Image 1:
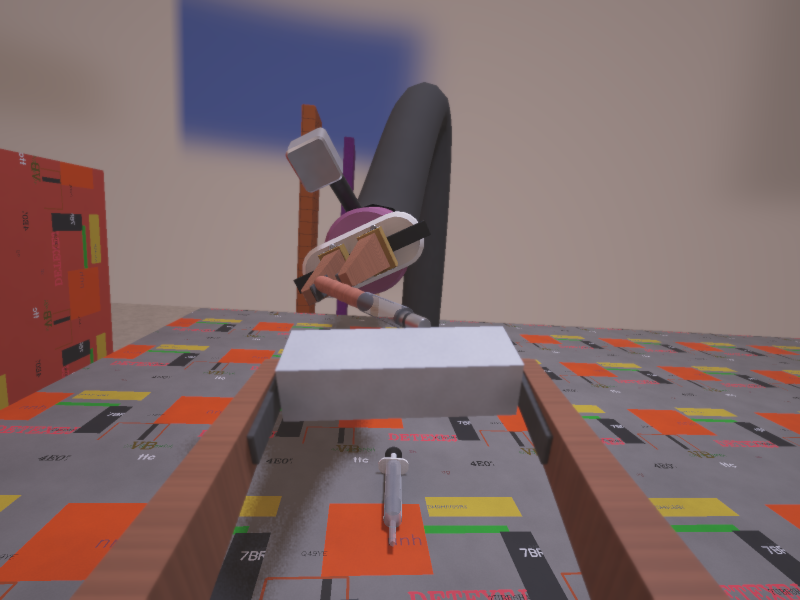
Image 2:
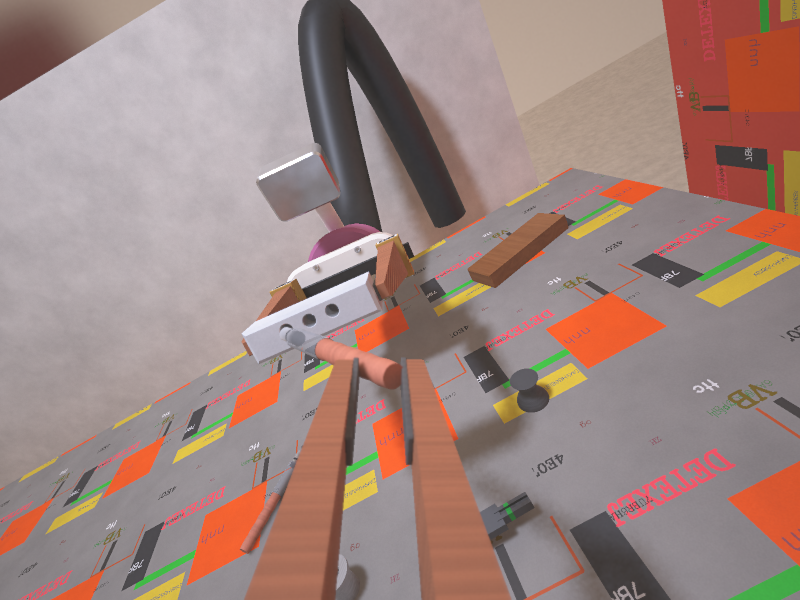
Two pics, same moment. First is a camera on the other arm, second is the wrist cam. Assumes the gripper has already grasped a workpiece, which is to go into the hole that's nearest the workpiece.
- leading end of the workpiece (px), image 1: [424, 327]
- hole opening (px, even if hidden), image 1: [435, 344]
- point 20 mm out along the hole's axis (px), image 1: [428, 314]
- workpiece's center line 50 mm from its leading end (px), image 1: [350, 295]
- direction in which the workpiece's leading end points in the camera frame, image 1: [0.59, 0.22, -0.78]
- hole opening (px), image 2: [286, 330]
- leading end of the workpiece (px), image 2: [286, 333]
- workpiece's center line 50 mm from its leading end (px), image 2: [342, 356]
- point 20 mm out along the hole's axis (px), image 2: [275, 344]
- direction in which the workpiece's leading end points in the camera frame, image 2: [-0.60, -0.08, 0.80]
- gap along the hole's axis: 10 mm
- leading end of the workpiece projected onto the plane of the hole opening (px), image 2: [291, 327]
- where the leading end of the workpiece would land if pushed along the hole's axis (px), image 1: [427, 342]
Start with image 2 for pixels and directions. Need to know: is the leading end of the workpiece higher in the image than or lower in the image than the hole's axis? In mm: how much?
higher, 2 mm
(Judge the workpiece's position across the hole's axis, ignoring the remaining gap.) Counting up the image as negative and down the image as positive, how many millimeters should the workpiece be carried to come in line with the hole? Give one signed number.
+2 mm
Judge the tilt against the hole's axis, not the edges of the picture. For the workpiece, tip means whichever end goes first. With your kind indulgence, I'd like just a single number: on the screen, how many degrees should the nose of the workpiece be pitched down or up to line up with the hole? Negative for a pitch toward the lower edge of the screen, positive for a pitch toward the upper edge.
+5°
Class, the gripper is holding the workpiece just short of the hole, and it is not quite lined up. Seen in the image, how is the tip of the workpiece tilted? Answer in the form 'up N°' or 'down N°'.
down 5°
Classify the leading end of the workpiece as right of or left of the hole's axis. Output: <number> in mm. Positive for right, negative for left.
+2
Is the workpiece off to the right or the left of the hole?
It's off to the right.
